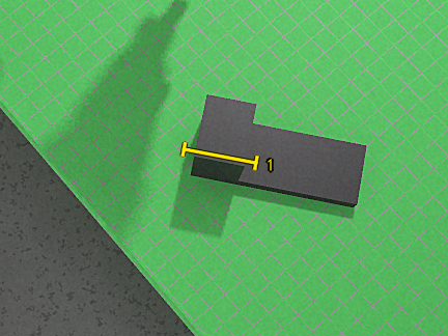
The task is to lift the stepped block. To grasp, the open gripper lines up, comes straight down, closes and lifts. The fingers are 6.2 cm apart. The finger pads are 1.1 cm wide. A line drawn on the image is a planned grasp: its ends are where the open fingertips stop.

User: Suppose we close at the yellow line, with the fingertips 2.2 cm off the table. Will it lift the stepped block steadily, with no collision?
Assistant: Yes
